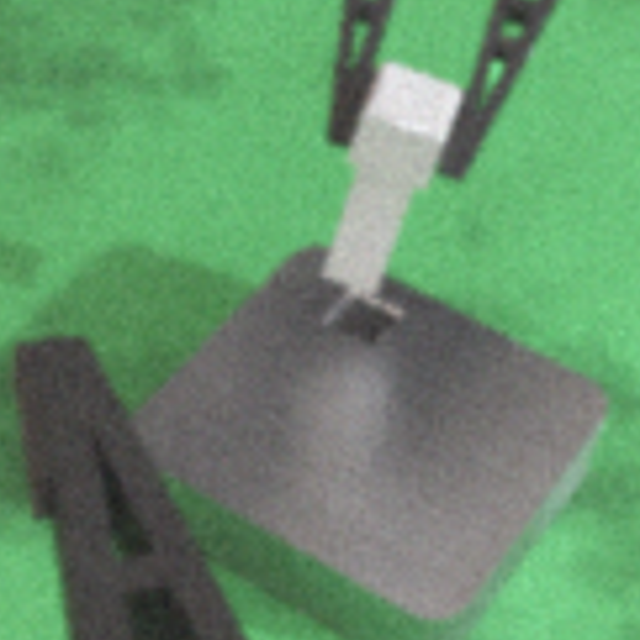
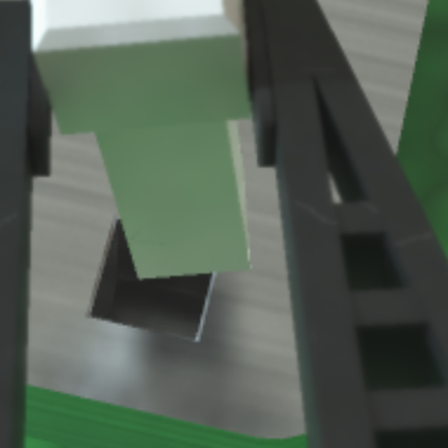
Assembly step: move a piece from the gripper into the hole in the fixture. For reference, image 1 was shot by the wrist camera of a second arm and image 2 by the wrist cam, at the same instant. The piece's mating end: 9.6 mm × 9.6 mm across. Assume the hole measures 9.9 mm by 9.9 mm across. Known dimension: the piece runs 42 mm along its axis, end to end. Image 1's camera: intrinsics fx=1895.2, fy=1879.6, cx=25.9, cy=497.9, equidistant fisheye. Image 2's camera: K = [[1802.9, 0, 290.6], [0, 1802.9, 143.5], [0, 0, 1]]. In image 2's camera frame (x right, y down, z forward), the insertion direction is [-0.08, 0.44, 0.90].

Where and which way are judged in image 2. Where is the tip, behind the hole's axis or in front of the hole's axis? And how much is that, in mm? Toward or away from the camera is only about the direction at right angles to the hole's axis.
0 mm
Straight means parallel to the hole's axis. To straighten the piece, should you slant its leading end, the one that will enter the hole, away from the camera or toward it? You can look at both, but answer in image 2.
away
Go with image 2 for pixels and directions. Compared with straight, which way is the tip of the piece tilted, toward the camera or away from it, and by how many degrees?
Toward the camera, 2°
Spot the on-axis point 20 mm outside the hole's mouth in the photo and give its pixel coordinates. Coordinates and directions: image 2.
(158, 185)
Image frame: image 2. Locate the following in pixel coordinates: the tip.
(192, 223)
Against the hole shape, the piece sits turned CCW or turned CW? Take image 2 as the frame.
CCW
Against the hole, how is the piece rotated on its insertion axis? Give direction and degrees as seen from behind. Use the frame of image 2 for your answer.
Anticlockwise 16°
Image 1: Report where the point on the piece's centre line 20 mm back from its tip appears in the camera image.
(382, 190)
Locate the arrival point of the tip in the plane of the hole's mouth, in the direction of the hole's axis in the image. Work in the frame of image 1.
(347, 313)
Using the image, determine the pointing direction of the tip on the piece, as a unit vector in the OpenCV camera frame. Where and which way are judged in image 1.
[-0.09, 0.55, 0.83]
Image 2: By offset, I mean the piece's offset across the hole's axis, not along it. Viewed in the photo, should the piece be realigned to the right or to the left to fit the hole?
Left
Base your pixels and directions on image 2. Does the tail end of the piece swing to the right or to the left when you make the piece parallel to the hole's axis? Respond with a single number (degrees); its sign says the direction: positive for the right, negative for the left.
+7
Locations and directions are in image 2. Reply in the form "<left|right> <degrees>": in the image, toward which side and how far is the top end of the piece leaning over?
left 7
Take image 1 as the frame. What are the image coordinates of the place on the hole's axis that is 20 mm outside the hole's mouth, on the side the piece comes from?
(377, 238)
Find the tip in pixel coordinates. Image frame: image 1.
(355, 266)
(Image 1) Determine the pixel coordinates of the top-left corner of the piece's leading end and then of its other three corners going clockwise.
(337, 239), (387, 257), (374, 294), (322, 275)
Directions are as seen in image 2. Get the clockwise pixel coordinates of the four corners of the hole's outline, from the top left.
(117, 217), (220, 240), (196, 337), (90, 313)
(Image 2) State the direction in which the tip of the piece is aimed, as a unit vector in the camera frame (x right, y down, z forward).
[0.05, 0.47, 0.88]
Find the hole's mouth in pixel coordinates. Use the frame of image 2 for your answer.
(156, 276)
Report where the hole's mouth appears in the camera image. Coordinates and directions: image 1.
(363, 317)
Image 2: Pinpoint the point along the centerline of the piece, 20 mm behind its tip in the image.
(167, 111)
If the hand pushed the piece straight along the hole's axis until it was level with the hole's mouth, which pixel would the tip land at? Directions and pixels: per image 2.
(188, 275)
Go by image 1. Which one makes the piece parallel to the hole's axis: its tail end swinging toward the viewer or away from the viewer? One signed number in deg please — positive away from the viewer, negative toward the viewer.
+3
